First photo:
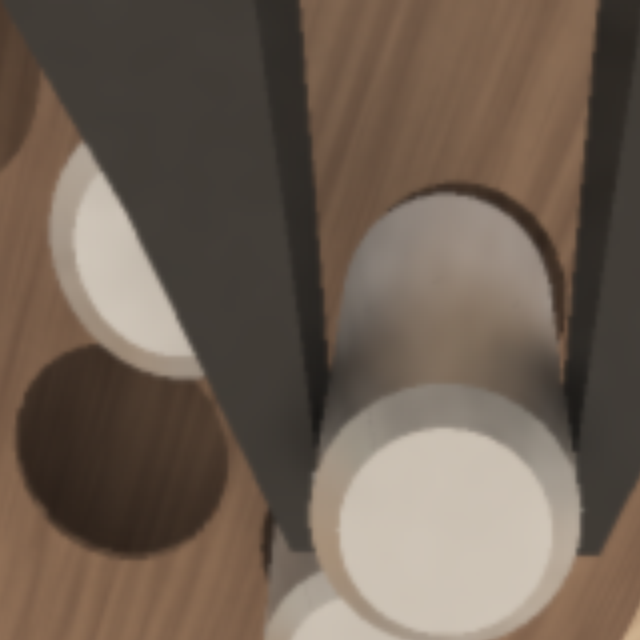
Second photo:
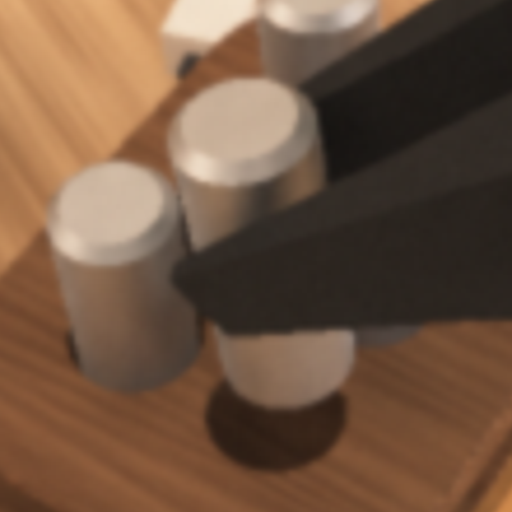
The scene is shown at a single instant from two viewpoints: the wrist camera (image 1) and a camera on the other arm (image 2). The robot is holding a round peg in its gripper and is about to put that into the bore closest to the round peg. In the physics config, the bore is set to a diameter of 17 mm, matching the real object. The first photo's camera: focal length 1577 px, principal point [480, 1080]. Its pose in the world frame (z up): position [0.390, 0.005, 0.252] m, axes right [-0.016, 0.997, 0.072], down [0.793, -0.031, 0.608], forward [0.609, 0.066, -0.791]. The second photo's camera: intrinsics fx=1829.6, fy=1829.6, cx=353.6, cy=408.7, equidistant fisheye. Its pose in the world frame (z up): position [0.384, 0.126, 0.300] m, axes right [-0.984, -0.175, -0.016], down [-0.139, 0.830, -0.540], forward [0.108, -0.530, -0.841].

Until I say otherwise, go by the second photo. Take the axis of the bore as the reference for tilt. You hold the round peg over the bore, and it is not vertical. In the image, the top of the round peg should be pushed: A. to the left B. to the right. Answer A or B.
B
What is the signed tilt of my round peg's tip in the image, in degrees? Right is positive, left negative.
5°
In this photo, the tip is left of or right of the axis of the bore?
Right
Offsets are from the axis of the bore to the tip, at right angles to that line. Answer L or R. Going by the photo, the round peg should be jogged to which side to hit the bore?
L
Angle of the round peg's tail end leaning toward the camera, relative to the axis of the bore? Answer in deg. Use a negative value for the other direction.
-5
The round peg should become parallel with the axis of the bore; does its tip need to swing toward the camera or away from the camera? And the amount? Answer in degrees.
Away, 5°
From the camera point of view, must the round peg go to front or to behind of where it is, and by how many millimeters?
To front, 1 mm
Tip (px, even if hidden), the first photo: [447, 302]
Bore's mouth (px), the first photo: [457, 306]
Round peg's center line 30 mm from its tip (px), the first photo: [446, 468]
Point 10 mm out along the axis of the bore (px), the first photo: [466, 336]
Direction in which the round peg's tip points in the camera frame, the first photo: [-0.01, -0.68, 0.73]
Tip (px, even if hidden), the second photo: [290, 364]
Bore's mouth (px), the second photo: [275, 410]
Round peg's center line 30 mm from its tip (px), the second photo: [252, 183]
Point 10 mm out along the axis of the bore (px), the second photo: [271, 363]
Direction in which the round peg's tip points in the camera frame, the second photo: [0.10, 0.60, 0.80]
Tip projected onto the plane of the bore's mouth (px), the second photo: [294, 403]
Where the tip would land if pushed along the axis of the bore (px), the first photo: [441, 279]
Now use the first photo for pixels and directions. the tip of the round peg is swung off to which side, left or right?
right
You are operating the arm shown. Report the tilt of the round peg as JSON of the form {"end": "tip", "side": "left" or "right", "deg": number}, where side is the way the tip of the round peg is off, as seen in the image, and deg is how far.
{"end": "tip", "side": "right", "deg": 3}
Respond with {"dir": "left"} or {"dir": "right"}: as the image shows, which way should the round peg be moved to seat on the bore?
{"dir": "right"}
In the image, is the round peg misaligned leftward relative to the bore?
Yes
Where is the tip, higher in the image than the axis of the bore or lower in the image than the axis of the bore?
Higher
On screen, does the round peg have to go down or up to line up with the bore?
Down
